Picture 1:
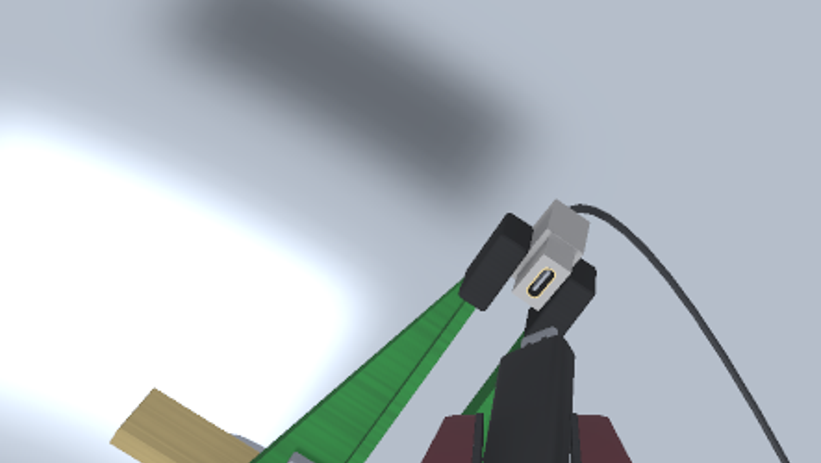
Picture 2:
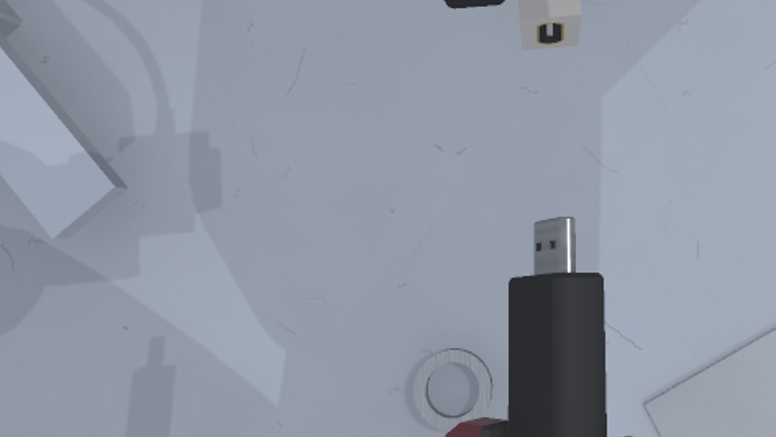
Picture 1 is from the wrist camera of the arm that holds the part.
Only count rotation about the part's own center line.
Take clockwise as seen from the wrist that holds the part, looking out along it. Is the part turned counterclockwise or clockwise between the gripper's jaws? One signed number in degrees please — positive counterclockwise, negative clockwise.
+28
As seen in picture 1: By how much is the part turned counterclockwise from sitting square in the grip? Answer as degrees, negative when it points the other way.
+28
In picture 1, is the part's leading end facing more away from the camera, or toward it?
Away
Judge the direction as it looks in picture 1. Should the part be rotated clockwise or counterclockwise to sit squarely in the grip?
Clockwise
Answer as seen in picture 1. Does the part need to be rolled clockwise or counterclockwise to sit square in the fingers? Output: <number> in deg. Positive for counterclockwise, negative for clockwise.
-28
